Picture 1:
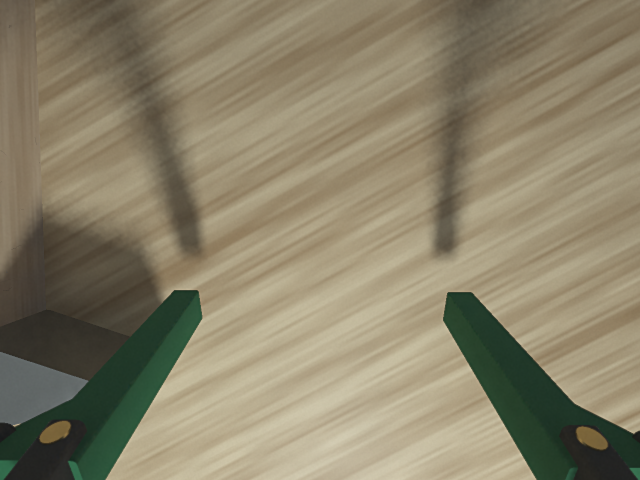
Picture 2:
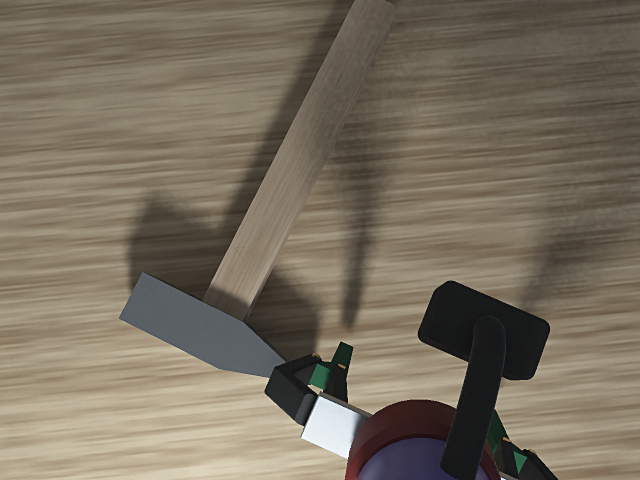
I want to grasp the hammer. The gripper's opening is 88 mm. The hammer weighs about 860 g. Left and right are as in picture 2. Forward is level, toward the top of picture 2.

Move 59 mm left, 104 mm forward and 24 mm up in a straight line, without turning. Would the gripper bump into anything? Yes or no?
No
